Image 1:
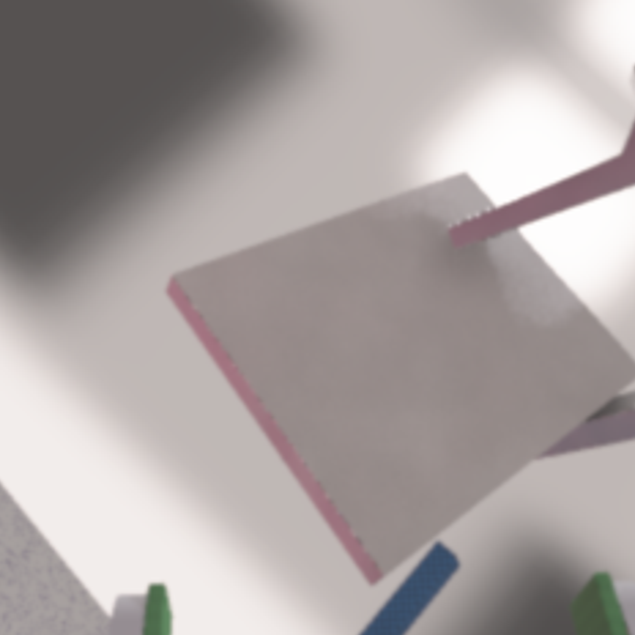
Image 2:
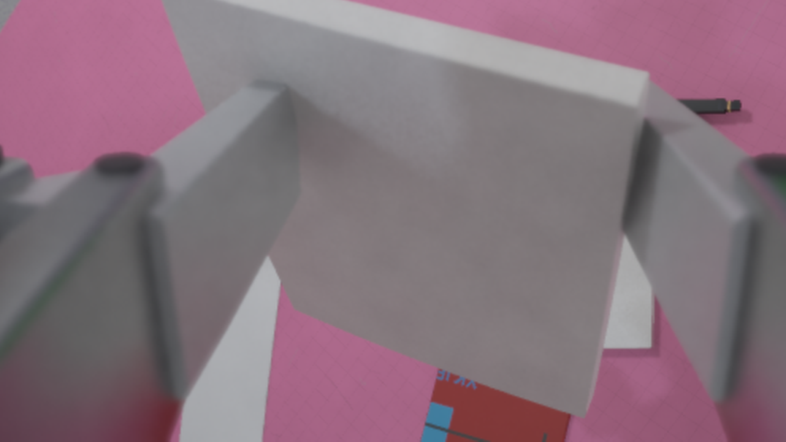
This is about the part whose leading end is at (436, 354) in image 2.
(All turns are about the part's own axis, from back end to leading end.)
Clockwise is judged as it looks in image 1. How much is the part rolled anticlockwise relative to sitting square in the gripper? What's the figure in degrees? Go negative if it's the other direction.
24
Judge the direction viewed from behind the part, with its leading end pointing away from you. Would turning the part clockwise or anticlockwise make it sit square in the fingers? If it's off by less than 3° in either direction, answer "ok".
Anticlockwise
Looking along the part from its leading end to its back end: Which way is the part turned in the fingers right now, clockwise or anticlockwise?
Anticlockwise
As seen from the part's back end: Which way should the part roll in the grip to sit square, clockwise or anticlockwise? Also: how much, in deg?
24° anticlockwise
